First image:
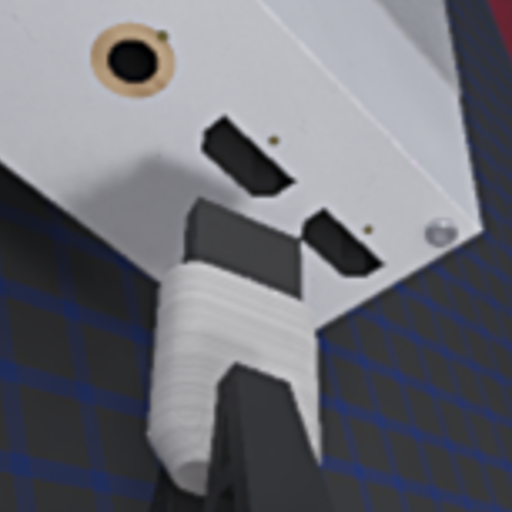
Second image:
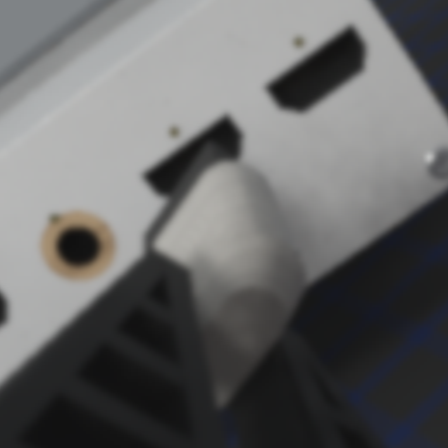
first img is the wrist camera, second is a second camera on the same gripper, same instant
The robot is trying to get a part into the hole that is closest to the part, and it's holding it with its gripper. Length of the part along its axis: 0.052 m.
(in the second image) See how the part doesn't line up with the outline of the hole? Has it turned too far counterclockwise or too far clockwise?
counterclockwise

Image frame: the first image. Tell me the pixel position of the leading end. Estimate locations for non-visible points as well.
[239, 233]

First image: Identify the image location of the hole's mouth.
[244, 161]

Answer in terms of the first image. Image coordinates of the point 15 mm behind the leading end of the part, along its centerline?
[238, 297]

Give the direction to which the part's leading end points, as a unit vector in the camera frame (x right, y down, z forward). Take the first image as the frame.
[0.02, -0.79, 0.61]

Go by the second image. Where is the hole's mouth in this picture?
[197, 161]

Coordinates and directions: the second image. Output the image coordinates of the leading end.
[196, 201]

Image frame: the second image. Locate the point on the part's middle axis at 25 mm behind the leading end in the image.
[207, 261]

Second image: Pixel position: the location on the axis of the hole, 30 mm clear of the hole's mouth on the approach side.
[209, 219]

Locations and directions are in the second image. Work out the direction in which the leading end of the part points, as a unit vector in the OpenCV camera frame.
[-0.01, -0.30, 0.95]

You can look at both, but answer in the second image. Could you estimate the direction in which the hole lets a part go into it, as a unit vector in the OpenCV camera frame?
[0.00, -0.30, 0.95]

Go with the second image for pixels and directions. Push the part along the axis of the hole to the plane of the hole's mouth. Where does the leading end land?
[189, 163]

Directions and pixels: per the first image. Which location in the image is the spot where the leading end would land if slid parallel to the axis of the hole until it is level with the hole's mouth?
[241, 155]

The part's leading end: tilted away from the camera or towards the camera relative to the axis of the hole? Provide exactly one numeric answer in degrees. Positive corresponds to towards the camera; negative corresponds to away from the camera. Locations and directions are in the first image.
0
